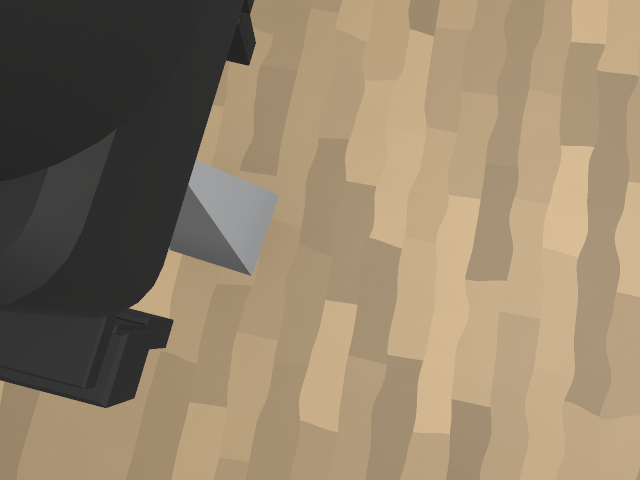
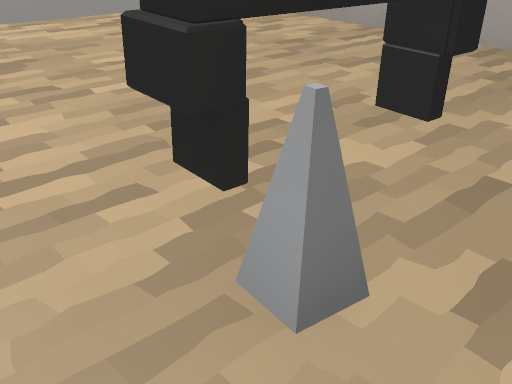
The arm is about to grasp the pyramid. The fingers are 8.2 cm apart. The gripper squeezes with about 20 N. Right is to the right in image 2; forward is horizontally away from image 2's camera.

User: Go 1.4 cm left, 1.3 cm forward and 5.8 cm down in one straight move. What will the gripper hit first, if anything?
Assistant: The pyramid
